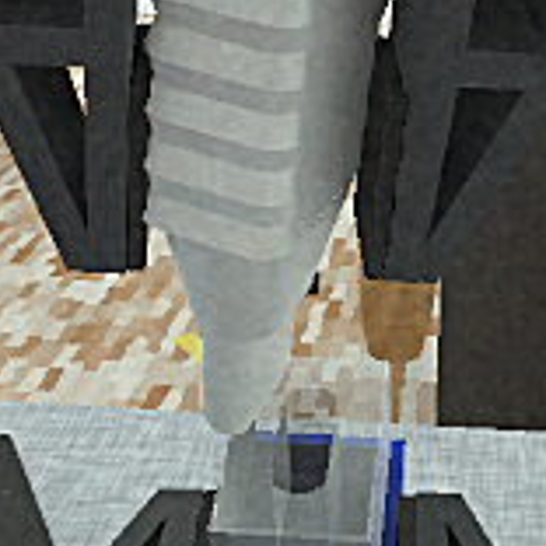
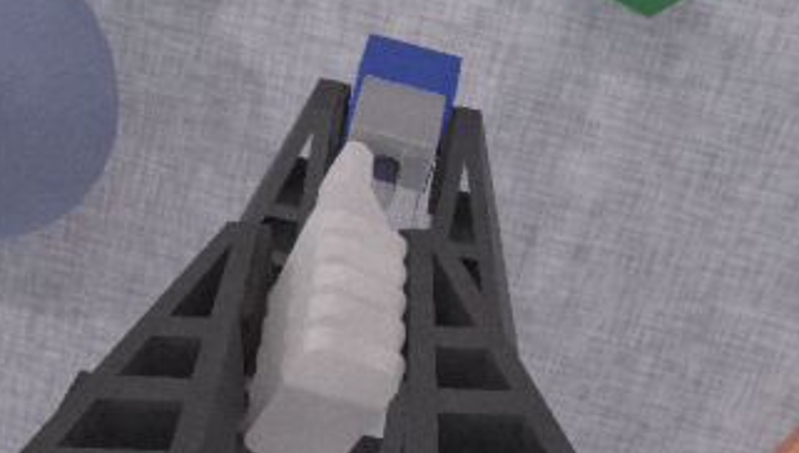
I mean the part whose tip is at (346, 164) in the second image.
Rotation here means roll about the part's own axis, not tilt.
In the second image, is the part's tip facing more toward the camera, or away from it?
Away

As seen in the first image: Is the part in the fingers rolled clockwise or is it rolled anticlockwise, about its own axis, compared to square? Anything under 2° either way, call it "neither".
Clockwise

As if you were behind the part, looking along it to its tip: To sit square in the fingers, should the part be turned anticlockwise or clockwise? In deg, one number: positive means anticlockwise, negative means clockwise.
27
